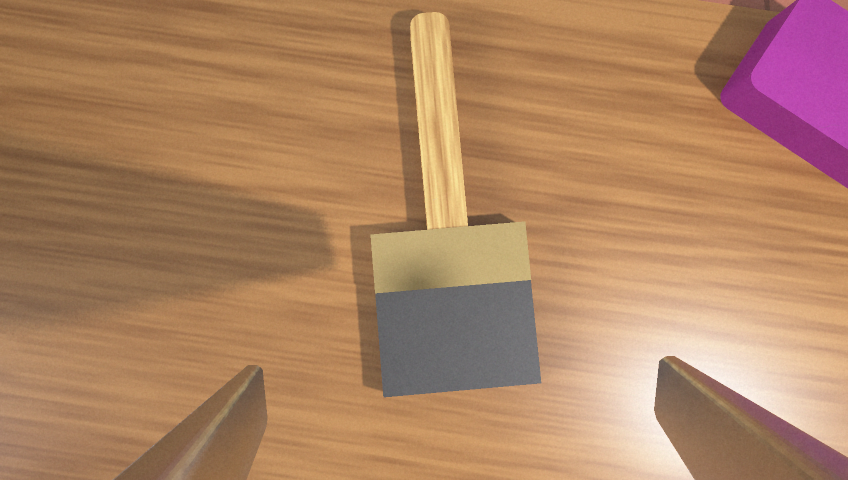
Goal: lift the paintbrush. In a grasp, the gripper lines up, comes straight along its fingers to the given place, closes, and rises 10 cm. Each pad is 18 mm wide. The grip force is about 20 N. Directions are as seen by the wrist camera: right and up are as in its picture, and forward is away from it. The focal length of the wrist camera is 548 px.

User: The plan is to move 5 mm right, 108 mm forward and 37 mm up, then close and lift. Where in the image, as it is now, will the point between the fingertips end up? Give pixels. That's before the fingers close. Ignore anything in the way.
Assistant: [455, 240]

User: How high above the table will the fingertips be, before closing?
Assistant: 13 mm

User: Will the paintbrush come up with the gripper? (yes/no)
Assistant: yes
